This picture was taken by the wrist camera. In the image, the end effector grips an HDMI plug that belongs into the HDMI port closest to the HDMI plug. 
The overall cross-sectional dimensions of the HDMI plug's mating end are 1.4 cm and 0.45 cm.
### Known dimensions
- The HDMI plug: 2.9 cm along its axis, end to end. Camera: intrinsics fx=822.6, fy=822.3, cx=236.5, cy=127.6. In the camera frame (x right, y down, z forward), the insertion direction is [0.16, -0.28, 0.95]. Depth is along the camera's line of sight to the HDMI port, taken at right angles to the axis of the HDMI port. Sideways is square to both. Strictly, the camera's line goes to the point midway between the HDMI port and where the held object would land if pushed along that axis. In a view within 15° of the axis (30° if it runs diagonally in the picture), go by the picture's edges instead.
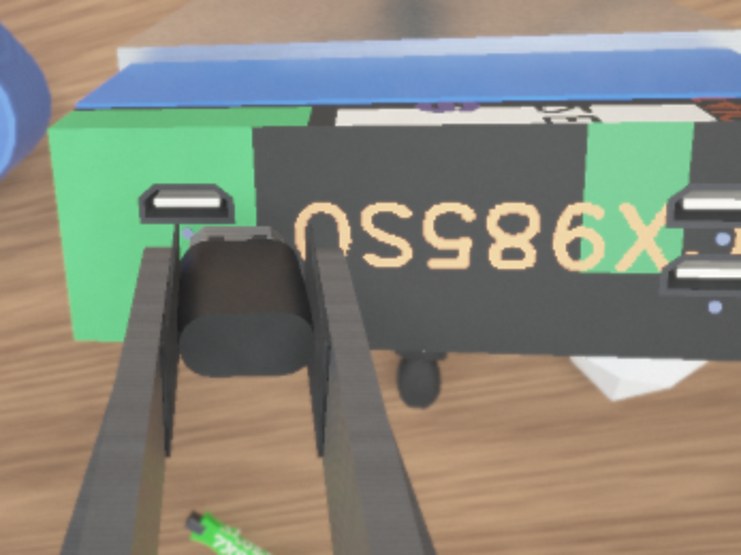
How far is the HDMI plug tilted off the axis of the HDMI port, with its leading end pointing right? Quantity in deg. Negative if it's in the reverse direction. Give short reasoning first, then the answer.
Leading end at (236, 239)
20 mm back along its center line: (243, 305)
If it were straight, that would be at (211, 303)
The difference has a component of 29.4 px right
At about 7.9 px/mm, that's 29.4 / 7.9 = 3.7 mm
Its back end leans asin(3.7 / 20) = 11° that way, so its leading end points left
Final answer: -11
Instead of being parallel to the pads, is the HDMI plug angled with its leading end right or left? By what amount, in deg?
left, 2 degrees
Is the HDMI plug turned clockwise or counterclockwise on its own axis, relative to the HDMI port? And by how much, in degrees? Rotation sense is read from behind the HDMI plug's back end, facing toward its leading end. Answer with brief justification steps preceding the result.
Across its leading end, its midline runs from (189, 240) to (283, 238)
Matched to the HDMI port, that would run from (189, 242) to (283, 236)
So it's rolled about 4° clockwise
Final answer: clockwise, 4 degrees
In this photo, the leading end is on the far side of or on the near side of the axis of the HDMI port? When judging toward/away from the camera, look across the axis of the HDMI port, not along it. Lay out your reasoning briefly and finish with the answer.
Leading end at (236, 239), HDMI port at (185, 203)
Gap along the axis ≈ 15.7 mm
Pushed straight in, it lands at (251, 201)
Its miss has a component of 31.2 px to the near side
Scale that way ≈ 5.43 px/mm
Offset = 31.2 / 5.43 = 5.7 mm
Final answer: near side
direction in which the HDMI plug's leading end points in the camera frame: [-0.04, -0.29, 0.96]
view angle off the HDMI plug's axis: 25 degrees
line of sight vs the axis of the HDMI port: 25 degrees
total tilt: 12 degrees
